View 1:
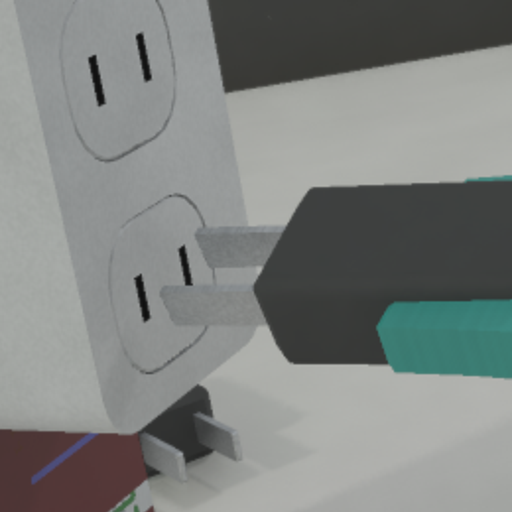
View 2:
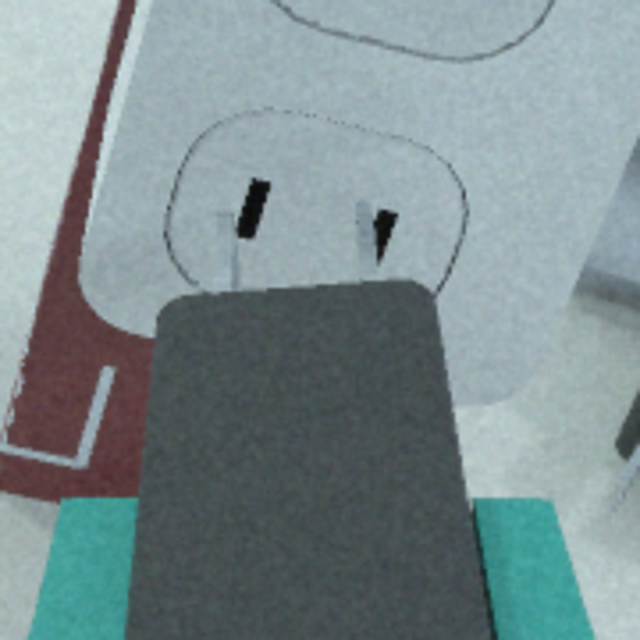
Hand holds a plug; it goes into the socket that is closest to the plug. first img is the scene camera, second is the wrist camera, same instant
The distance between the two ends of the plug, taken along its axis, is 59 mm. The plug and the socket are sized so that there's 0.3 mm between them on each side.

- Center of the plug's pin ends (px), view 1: (184, 276)
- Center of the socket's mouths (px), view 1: (164, 283)
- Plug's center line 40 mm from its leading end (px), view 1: (441, 273)
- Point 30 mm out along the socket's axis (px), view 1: (348, 282)
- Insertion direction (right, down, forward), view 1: [-0.88, -0.04, 0.47]
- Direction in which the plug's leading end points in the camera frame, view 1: [-0.88, -0.04, 0.47]
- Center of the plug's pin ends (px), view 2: (296, 233)
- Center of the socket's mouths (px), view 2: (315, 224)
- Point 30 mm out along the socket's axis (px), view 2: (326, 437)
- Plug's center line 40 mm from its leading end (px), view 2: (307, 557)
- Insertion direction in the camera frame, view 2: [0.00, -0.39, 0.92]
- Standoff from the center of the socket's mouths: 5 mm
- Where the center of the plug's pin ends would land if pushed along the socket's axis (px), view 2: (295, 201)
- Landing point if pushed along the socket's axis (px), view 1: (153, 276)
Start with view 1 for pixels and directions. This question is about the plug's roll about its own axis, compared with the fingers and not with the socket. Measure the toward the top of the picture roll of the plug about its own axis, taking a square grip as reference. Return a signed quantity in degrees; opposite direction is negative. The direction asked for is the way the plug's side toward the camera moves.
-5
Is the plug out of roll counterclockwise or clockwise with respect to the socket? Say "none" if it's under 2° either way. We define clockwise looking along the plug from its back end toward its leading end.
Counterclockwise
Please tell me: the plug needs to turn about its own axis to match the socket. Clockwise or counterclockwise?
Clockwise
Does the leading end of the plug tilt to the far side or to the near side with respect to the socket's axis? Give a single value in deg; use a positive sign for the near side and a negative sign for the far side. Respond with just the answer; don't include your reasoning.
0
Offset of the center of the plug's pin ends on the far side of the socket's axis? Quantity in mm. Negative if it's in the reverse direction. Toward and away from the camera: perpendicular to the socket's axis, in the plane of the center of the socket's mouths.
-3
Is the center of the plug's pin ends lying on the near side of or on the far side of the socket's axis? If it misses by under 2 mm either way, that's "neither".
Near side
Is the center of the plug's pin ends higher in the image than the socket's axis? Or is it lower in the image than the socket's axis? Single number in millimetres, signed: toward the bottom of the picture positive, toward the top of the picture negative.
-1
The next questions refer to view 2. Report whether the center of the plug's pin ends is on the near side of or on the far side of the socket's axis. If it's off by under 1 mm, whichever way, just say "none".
Near side
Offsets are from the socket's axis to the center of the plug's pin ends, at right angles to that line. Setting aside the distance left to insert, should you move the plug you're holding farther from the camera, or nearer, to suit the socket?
Farther
